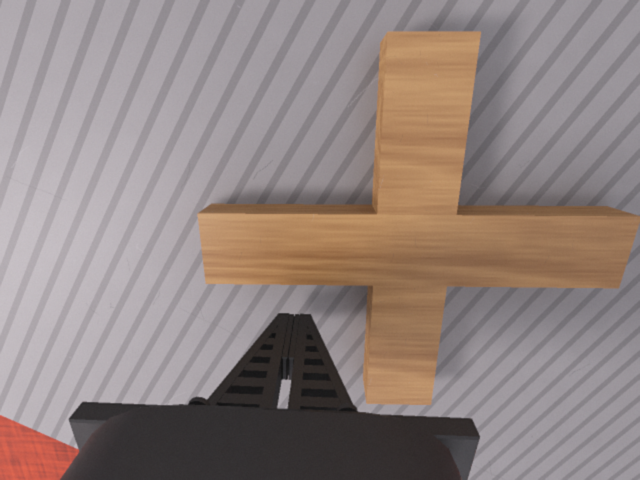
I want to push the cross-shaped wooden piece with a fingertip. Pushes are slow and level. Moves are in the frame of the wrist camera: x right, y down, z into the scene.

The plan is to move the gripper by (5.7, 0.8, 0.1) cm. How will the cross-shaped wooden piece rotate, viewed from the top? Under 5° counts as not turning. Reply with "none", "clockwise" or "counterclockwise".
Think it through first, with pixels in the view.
The push goes from (294, 323) to (437, 342).
In the view, it goes mostly right.
The center of mass is at (408, 244).
The push's line passes below the center of mass.
Pushing right, below the center of mass, turns it counterclockwise.
Answer: counterclockwise

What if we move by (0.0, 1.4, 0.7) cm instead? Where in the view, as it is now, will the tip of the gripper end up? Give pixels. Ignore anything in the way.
(295, 352)

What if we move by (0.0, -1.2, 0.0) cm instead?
(294, 293)

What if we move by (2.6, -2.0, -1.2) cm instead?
(364, 275)
